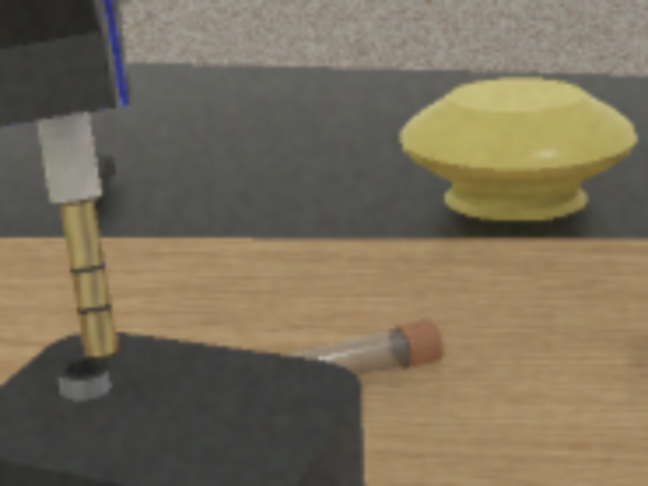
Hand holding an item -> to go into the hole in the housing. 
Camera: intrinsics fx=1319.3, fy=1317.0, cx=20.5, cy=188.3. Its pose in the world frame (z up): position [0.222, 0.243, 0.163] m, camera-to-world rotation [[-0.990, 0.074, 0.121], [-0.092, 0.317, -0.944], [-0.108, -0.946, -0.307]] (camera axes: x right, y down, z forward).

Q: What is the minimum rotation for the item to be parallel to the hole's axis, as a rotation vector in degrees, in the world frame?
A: [-15, -5, 0]
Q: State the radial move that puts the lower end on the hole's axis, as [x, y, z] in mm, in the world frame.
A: [4.0, -0.4, 0.0]
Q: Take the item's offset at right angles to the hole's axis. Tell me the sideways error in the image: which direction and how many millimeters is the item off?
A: Right, 3.9 mm
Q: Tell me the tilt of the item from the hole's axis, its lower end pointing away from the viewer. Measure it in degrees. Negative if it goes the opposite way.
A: -15.1
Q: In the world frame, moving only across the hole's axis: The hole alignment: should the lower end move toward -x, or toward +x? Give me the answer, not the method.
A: +x
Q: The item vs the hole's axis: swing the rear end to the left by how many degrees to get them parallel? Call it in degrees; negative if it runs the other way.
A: -3.7
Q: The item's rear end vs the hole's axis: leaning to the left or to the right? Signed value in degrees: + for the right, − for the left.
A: -3.7
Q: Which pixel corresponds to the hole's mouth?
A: [82, 369]
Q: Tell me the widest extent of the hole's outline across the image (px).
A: 35
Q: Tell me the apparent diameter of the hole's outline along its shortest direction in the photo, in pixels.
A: 16
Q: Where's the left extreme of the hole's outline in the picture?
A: [65, 370]
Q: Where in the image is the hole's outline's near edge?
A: [83, 376]
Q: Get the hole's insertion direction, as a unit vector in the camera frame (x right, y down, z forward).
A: [0.11, 0.95, 0.31]
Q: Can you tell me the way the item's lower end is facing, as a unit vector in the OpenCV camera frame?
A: [0.17, 0.99, 0.05]
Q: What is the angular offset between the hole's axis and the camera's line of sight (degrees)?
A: 64.1
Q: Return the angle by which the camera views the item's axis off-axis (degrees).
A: 79.6
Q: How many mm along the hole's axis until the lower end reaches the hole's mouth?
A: 2.3 mm
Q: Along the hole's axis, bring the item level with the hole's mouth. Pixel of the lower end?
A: [103, 368]
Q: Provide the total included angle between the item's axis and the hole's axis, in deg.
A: 15.6
